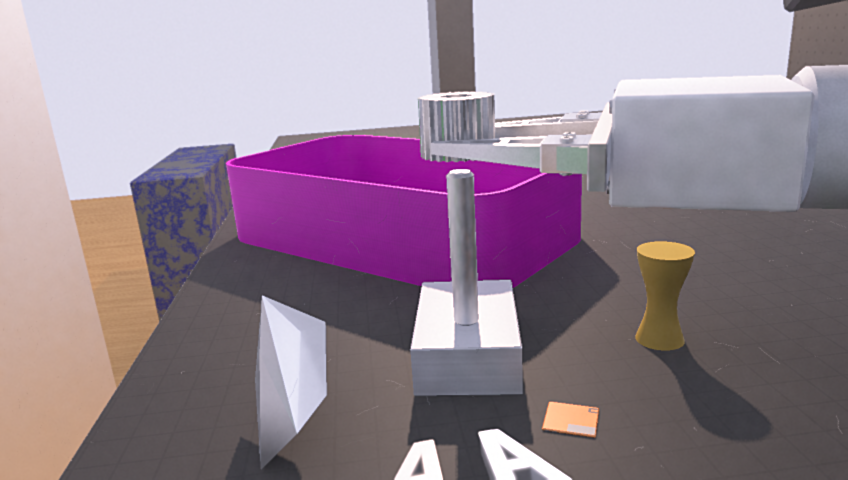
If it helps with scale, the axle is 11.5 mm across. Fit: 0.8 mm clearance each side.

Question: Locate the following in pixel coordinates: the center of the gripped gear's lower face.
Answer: [458, 154]
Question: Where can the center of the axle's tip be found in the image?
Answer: [459, 172]
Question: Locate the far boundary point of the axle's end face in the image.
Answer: [459, 169]
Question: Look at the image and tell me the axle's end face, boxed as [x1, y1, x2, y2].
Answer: [449, 169, 470, 174]
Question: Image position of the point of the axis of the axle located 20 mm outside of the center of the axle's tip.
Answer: [457, 124]
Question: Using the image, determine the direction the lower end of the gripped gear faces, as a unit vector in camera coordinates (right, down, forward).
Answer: [0.05, 0.95, 0.31]
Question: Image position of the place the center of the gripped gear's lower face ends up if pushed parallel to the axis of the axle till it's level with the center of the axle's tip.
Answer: [459, 172]
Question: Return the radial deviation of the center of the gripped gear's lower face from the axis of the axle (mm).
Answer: 1.6 mm
